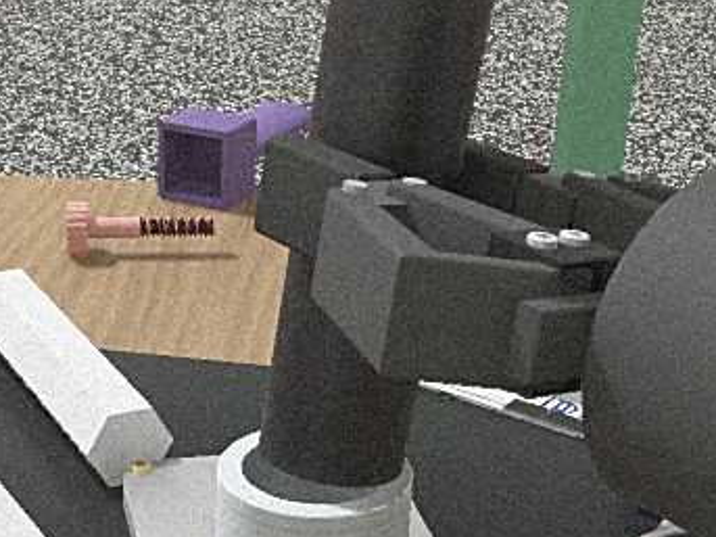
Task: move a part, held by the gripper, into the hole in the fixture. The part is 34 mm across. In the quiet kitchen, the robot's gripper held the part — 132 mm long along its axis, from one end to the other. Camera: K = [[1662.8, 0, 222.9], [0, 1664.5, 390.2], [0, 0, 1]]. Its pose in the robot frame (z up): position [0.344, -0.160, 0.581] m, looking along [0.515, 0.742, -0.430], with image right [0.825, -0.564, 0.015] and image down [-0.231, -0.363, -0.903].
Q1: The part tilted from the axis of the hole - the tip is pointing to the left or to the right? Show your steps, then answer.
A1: Tip at (330, 456)
50 mm back along its center line: (366, 250)
If it were straight, that would be at (339, 253)
The difference has a component of 26.8 px to the right
At about 4.56 px/mm, that's 26.8 / 4.56 = 5.9 mm
Its rear end leans asin(5.9 / 50) = 7° that way, so its tip points to the left
Answer: left
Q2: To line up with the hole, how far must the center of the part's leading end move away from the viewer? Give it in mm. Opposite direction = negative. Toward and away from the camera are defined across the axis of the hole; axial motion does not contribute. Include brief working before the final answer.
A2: Tip at (330, 456), hole at (315, 467)
Gap along the axis ≈ 2.6 mm
Pushed straight in, it lands at (329, 465)
Its miss has a component of 2.9 px away from the viewer
Scale that way ≈ 2.02 px/mm
Offset = 2.9 / 2.02 = 1.4 mm
Answer: -1.4
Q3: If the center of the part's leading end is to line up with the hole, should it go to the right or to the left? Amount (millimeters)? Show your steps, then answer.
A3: Tip at (330, 456), hole at (315, 467)
Gap along the axis ≈ 2.6 mm
Pushed straight in, it lands at (329, 465)
Its miss has a component of 14.6 px to the right
Scale that way ≈ 4.31 px/mm
Offset = 14.6 / 4.31 = 3.4 mm
Answer: left, 3.4 mm
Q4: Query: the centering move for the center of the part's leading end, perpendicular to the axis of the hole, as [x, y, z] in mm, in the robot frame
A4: [-3.5, 1.0, 0.0]
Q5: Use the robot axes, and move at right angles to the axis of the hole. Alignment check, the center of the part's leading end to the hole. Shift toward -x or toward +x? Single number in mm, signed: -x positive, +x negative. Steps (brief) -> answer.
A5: Move to the right ≈ -3.4 mm, along [0.78, -0.62, 0.00]
Move away from the viewer ≈ -1.4 mm, along [0.62, 0.78, 0.00]
x: -3.4 × 0.78 + -1.4 × 0.62 = -3.5 mm
Answer: 3.5
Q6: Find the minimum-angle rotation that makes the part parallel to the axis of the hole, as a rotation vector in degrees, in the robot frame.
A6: [0, -8, 0]
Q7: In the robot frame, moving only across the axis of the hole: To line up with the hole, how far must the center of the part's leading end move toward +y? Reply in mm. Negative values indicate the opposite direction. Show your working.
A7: Move to the right ≈ -3.4 mm, along [0.78, -0.62, 0.00]
Move away from the viewer ≈ -1.4 mm, along [0.62, 0.78, 0.00]
y: -3.4 × -0.62 + -1.4 × 0.78 = 1.0 mm
Answer: 1.0
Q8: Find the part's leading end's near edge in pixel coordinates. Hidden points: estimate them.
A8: (329, 485)
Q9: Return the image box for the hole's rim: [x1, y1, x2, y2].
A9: [241, 434, 388, 504]
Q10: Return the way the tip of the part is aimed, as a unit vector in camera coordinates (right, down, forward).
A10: [-0.14, 0.92, 0.36]
